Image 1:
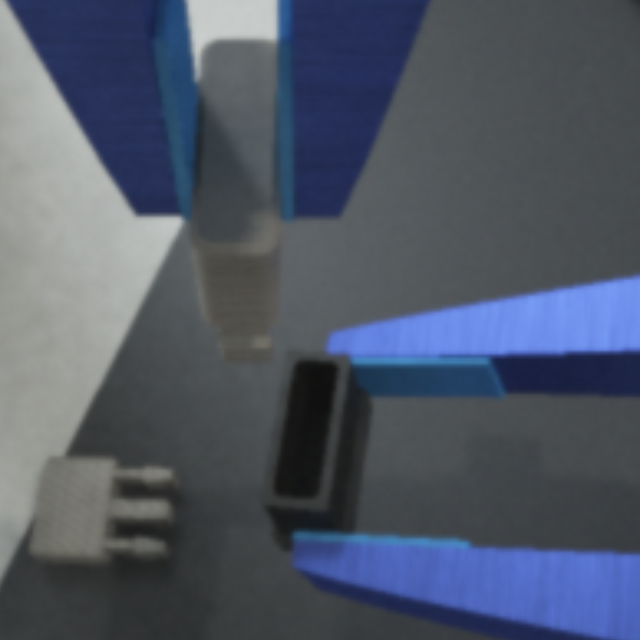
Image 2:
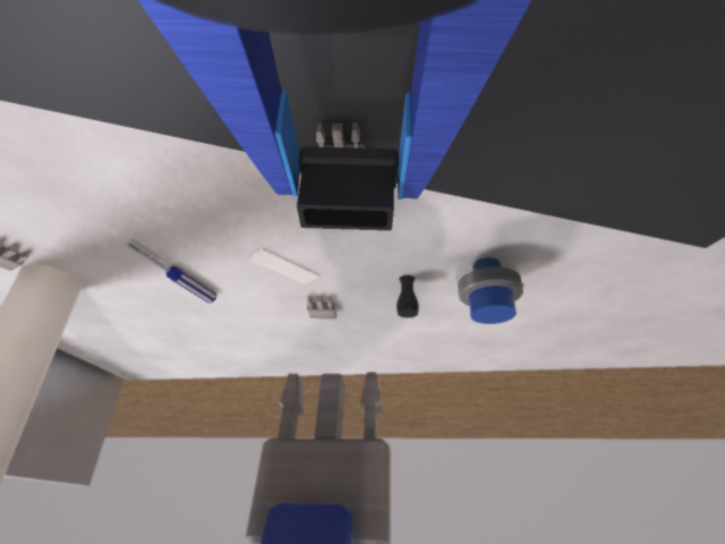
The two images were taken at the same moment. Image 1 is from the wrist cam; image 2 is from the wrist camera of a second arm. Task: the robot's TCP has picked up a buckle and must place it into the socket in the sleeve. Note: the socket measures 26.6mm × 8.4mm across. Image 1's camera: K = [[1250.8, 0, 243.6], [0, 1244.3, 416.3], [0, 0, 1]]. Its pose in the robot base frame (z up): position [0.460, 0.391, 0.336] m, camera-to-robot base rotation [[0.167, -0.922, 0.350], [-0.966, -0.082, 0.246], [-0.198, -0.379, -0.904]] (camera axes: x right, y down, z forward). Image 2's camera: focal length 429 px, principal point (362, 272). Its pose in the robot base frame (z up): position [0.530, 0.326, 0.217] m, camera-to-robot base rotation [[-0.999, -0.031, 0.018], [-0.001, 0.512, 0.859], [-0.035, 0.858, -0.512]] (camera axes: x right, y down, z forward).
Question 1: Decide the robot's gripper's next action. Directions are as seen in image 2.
Tilt the buckle's tail end 9.0 deg further from the camera, pivoting on its leading end. Roll it 7.7 deg clockwise, as seen from its tail end. Then guide it straight in.
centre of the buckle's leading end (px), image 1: (250, 289)
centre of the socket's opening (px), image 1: (306, 427)
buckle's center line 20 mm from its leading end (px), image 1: (244, 214)
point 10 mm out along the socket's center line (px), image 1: (297, 405)
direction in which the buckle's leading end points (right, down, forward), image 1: [0.04, 0.37, 0.93]
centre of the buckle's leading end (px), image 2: (333, 378)
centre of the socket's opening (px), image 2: (345, 218)
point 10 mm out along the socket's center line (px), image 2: (343, 244)
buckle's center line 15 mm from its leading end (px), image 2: (328, 438)
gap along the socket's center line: 51.8 mm
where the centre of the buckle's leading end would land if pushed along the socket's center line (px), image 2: (345, 218)
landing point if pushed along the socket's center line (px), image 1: (306, 427)
